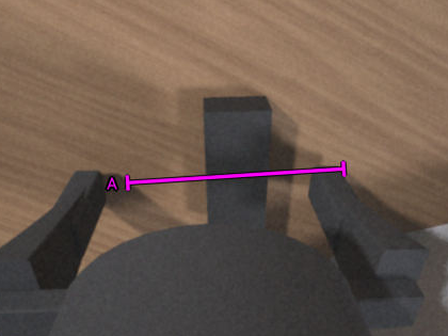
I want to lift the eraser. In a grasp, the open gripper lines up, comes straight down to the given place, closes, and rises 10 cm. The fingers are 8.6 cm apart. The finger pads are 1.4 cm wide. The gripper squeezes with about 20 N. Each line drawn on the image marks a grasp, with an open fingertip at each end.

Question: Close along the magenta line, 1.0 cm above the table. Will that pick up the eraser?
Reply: Yes.
